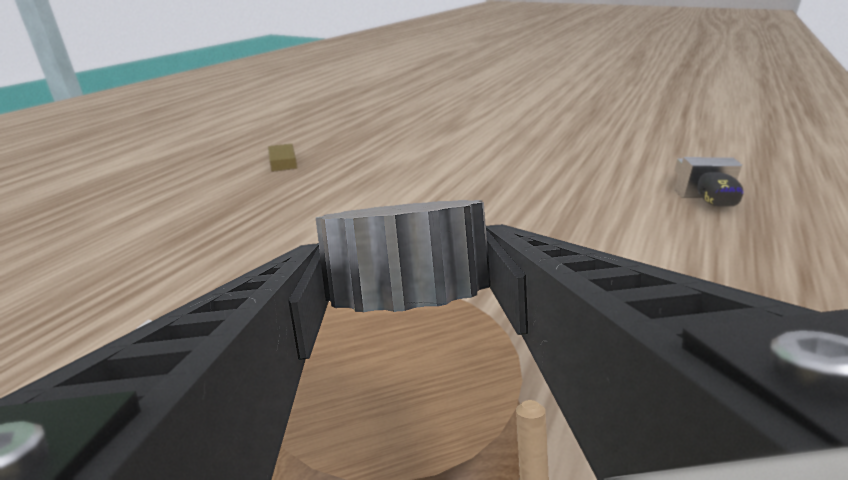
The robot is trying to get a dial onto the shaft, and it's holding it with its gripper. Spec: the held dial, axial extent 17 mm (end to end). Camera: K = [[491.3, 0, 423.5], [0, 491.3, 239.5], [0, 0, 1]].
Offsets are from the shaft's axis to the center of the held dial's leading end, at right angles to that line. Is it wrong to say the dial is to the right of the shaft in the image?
Yes

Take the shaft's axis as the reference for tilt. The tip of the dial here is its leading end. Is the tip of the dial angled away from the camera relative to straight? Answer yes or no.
no

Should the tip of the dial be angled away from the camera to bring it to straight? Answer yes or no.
yes

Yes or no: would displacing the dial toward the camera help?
No

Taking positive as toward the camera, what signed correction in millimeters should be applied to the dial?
-3.3 mm

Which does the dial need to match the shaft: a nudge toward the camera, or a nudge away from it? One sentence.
It needs a nudge away from the camera.
